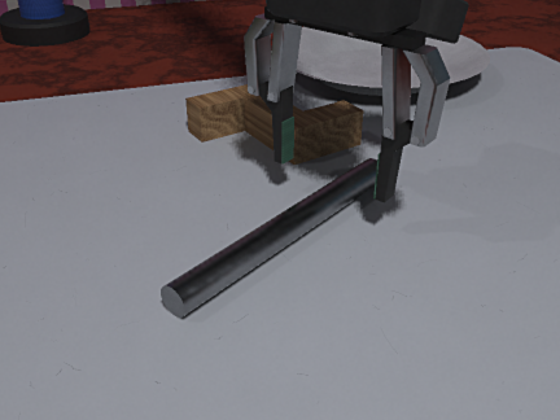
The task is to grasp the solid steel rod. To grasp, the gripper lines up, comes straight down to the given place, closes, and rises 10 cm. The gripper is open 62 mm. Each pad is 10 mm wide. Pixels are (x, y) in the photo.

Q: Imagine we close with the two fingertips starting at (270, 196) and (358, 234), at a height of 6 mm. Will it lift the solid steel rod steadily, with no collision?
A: Yes
